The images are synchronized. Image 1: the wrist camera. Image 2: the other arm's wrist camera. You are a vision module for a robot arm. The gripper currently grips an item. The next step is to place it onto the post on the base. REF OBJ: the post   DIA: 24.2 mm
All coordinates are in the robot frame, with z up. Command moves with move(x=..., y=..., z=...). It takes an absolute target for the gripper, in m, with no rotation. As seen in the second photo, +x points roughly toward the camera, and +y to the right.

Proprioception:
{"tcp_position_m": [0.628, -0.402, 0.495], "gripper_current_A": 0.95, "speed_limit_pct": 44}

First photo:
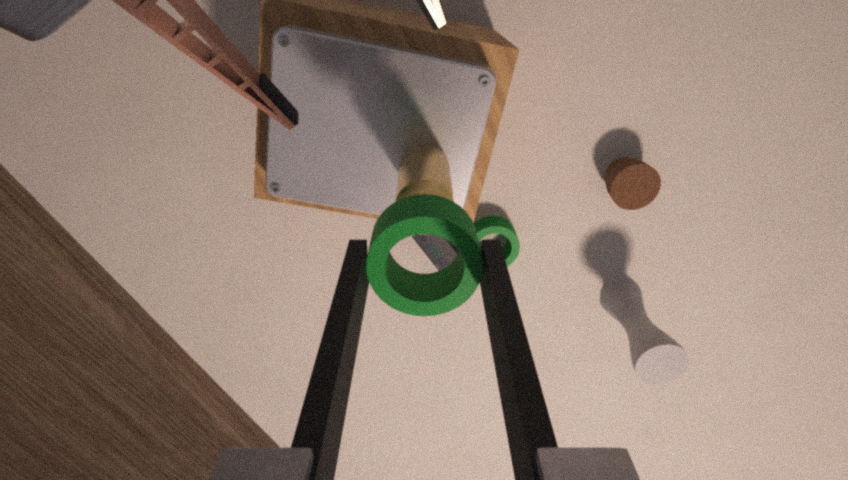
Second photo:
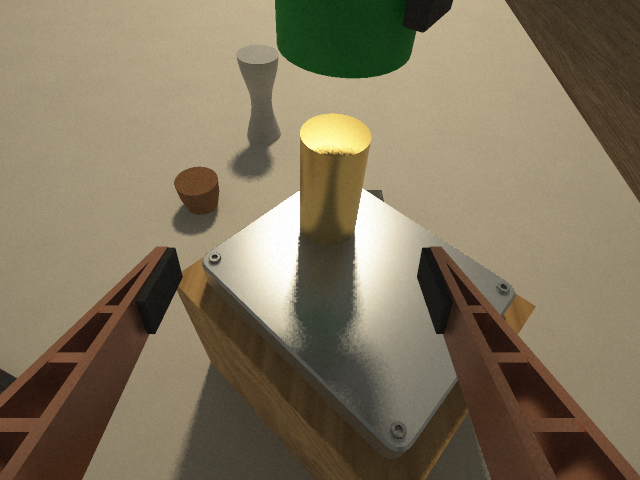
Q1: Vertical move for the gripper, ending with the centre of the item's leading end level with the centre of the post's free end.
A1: move(x=0.628, y=-0.402, z=0.466)
